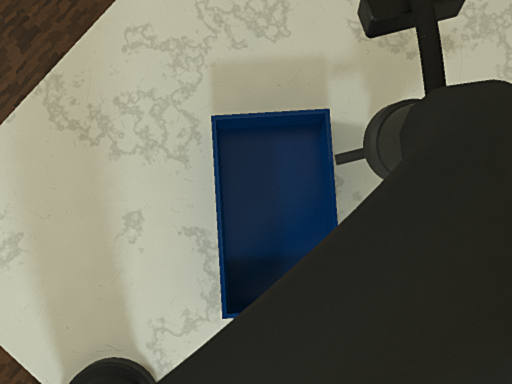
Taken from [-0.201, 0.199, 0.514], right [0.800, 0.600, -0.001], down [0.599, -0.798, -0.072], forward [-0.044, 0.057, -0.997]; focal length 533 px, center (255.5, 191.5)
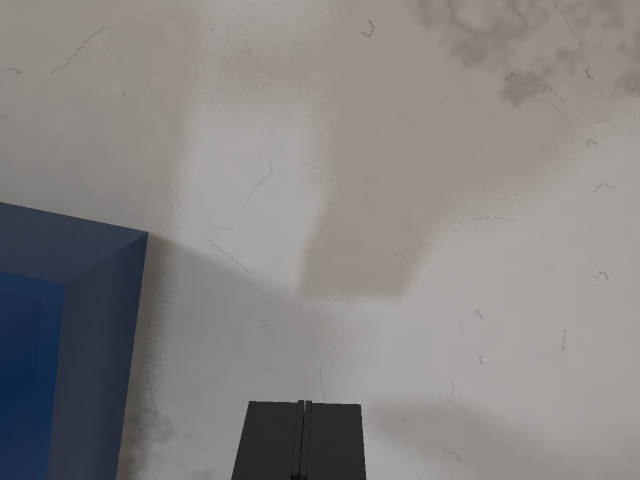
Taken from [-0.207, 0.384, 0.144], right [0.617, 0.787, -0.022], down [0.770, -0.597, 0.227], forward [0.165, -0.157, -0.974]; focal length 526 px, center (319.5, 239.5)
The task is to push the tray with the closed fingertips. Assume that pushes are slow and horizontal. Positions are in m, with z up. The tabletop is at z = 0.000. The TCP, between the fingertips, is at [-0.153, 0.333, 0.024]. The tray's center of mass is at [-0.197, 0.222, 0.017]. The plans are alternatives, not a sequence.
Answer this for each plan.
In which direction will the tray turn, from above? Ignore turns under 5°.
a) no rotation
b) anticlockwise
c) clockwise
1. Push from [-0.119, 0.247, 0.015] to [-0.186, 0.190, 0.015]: c
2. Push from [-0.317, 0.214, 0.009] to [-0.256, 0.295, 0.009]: c
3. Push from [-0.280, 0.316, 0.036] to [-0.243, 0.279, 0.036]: a
